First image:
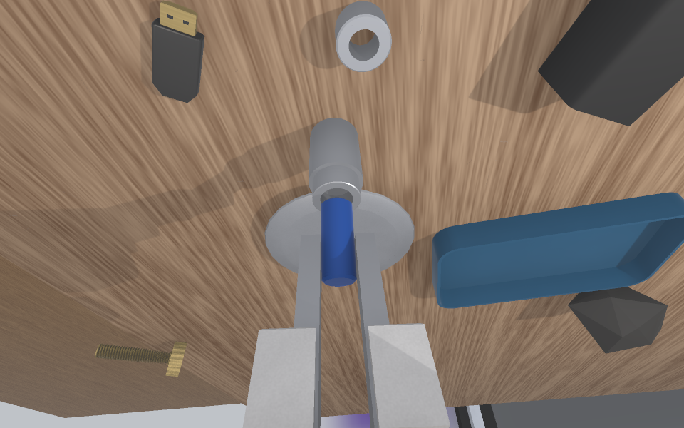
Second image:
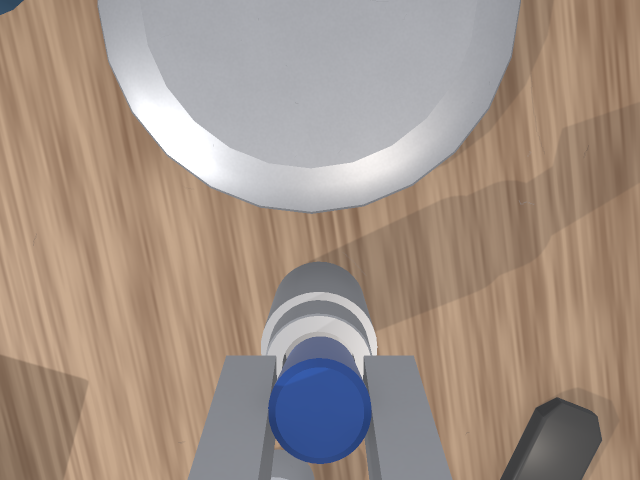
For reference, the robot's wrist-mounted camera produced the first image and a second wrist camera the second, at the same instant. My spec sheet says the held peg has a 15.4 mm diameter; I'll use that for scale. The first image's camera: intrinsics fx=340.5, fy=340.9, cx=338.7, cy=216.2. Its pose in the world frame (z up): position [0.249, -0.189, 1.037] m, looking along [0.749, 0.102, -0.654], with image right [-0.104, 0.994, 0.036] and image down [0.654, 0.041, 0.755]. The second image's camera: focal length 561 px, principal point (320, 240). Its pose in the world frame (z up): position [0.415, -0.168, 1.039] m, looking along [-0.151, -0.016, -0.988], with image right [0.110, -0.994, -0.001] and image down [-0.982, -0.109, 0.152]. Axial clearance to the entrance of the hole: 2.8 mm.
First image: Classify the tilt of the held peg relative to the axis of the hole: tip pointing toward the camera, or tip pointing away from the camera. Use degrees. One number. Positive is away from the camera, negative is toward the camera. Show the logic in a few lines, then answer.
If it were straight, the held peg would be seen about 47° from end-on
It's seen about 60° from end-on
Its tail end leans 60 - 47 = 13° away from the camera, so its tip points toward the camera
So: -13
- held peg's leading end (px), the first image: (336, 204)
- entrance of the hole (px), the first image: (336, 199)
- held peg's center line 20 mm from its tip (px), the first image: (337, 242)
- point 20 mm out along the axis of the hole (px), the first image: (338, 231)
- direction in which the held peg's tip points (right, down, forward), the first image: [-0.04, -0.89, 0.46]
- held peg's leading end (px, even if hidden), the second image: (320, 371)
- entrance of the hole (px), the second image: (318, 367)
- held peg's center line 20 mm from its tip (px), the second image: (320, 388)
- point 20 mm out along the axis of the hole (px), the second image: (318, 407)
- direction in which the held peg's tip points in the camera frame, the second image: [0.00, 0.08, 1.00]
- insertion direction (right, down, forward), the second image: [0.00, -0.15, 0.99]
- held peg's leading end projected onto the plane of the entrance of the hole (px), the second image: (320, 366)
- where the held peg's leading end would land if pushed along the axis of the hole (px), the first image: (336, 199)
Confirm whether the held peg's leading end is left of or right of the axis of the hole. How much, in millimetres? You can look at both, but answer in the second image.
right, 0.3 mm
